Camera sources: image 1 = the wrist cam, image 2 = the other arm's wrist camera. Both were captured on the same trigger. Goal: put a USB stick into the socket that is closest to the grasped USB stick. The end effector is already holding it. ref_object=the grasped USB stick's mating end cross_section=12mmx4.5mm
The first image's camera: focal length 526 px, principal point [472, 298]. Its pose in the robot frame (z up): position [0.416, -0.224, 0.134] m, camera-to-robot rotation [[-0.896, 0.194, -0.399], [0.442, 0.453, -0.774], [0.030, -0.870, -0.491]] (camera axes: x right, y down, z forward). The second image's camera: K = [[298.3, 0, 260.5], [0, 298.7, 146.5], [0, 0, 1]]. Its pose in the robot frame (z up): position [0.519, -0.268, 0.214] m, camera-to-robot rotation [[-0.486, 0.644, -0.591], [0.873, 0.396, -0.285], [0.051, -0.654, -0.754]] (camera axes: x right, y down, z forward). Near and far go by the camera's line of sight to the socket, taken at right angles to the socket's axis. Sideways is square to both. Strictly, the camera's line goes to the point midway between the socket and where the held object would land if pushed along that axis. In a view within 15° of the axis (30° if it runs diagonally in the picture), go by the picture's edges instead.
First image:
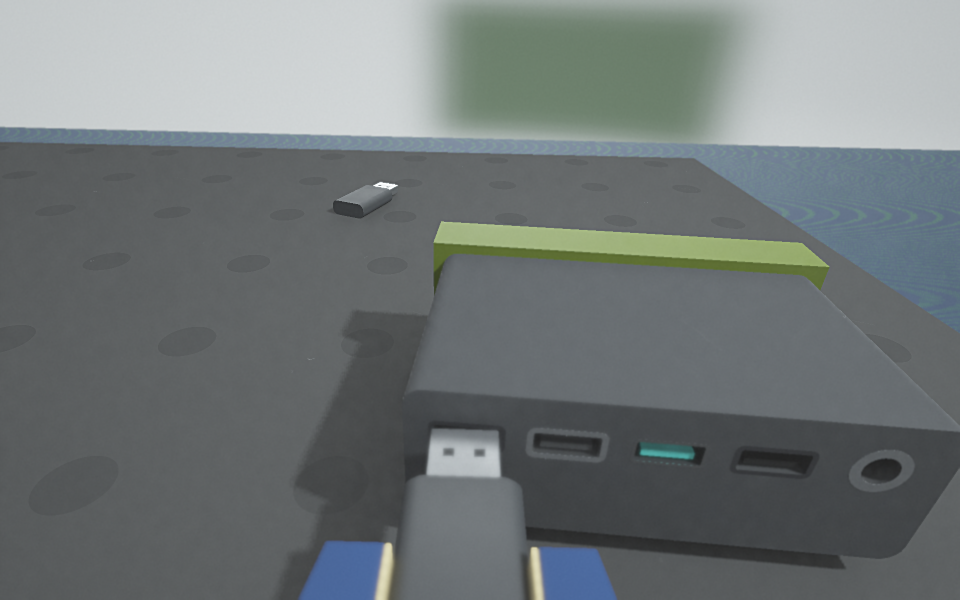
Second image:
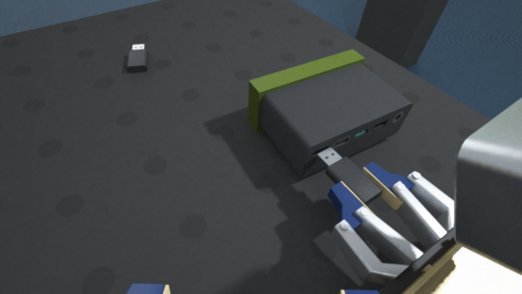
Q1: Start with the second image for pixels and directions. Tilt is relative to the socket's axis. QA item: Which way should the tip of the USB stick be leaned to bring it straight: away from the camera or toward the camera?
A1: The tip should be leaned 2.5° away from the camera.
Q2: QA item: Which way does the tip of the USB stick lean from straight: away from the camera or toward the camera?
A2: The tip leans 2.5° toward the camera.
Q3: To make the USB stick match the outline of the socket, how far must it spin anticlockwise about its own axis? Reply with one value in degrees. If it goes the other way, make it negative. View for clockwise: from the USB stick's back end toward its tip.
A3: 0.0
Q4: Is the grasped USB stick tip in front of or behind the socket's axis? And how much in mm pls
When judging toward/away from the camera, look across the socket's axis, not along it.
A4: 1.9 mm in front
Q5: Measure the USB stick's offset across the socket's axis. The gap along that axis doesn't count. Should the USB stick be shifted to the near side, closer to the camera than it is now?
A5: No
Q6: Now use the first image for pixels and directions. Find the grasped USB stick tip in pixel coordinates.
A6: [464, 438]
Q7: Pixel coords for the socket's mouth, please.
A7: [466, 436]
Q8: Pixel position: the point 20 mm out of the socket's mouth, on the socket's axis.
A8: [454, 529]
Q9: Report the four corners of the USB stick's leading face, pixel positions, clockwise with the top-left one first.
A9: [431, 427], [498, 429], [497, 448], [431, 446]
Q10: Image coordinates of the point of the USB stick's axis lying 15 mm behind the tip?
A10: [462, 507]
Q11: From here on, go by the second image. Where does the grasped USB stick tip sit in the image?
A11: [323, 152]
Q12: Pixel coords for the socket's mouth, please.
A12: [320, 151]
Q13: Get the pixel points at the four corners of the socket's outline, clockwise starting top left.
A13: [313, 152], [328, 146], [326, 150], [312, 157]
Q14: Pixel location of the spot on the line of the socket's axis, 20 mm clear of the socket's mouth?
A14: [339, 173]
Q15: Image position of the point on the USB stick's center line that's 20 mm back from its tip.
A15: [344, 173]
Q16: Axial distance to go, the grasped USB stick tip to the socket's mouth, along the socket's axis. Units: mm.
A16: 2.6 mm
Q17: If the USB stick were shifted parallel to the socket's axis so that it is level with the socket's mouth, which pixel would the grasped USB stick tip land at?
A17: [320, 149]
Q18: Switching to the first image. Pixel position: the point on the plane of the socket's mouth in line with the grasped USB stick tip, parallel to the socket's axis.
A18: [466, 427]
